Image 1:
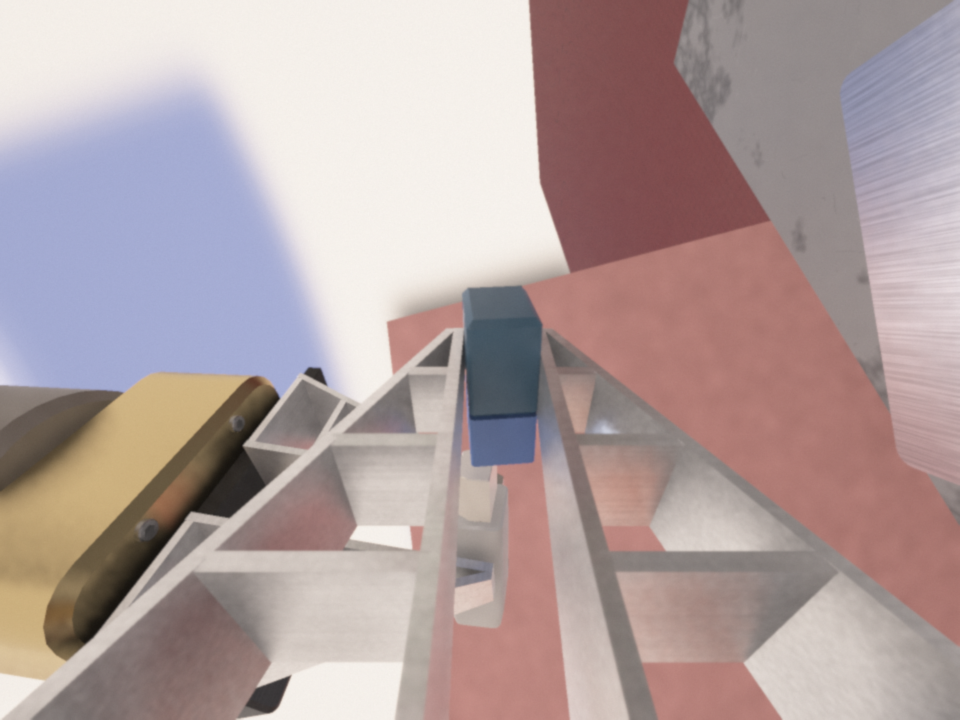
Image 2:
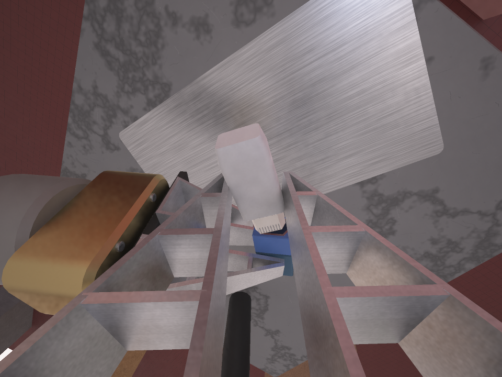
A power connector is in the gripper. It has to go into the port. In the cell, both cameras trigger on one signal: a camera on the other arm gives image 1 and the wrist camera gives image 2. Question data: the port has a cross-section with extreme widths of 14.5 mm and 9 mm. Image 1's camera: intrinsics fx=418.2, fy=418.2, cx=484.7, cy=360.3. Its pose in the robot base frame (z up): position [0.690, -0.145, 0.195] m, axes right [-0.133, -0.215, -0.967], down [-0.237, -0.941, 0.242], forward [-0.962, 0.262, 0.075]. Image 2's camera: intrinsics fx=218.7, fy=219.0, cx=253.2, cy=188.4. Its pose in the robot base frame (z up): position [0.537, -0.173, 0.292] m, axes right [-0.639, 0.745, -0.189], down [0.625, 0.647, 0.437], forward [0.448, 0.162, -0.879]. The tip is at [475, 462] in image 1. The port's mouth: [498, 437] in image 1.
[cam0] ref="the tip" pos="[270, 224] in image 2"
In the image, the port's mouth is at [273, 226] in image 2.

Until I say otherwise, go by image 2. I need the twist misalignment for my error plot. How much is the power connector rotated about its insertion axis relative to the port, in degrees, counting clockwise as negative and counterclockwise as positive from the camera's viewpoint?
13.0°
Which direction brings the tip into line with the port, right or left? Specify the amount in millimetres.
1.4 mm right
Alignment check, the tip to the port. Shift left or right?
right
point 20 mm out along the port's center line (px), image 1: [498, 497]
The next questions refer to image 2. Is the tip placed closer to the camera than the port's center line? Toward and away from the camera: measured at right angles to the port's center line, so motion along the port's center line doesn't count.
yes
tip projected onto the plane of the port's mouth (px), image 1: [475, 439]
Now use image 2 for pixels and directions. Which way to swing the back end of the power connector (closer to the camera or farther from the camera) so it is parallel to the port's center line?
closer
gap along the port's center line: 7.2 mm
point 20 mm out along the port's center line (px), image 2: [270, 195]
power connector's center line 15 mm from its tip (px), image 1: [477, 513]
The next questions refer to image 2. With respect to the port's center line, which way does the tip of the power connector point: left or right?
right
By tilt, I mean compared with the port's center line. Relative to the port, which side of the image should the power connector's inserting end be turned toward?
Left
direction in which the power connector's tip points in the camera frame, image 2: [0.29, 0.76, 0.58]
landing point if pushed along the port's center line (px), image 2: [271, 235]
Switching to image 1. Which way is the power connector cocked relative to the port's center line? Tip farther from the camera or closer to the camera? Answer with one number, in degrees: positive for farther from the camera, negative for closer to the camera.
10.0
